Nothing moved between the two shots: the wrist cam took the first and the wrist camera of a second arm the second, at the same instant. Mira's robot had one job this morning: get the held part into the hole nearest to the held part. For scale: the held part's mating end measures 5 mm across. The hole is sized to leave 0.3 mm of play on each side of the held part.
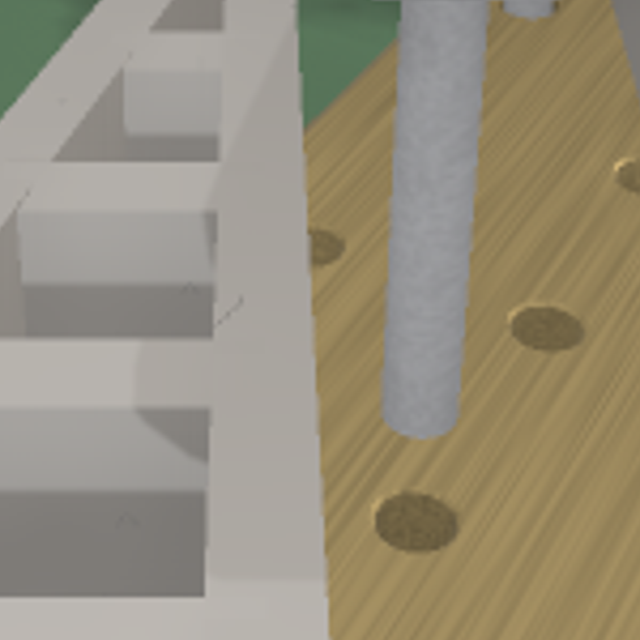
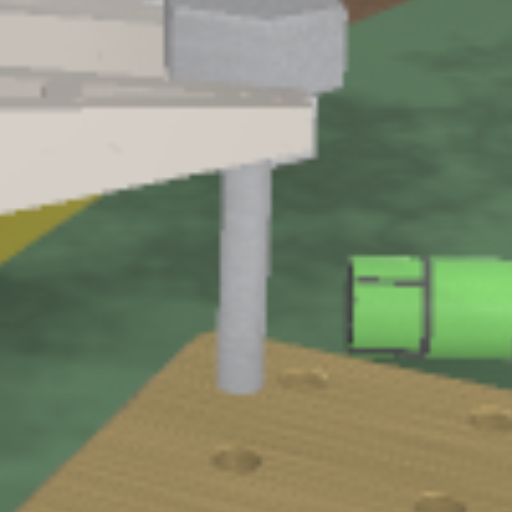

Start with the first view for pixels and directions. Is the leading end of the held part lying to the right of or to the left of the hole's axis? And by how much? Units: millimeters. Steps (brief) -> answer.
Tip at [419, 411], hole at [415, 518]
Gap along the axis ≈ 9.3 mm
Pushed straight in, it lands at [413, 518]
Its miss has a component of 2.7 px to the left
Scale that way ≈ 15.04 px/mm
Offset = 2.7 / 15.04 = 0.2 mm
Final answer: 0.2 mm left
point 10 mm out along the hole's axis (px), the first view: [422, 403]
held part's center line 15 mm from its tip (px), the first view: [431, 221]
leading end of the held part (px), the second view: [239, 383]
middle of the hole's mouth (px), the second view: [236, 458]
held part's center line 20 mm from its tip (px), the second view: [246, 211]
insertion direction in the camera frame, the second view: [-0.02, 0.93, 0.36]
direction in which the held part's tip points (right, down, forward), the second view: [-0.02, 0.93, 0.36]
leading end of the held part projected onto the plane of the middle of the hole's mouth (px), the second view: [236, 457]
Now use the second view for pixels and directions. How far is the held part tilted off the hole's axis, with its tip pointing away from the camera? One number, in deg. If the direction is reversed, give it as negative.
0
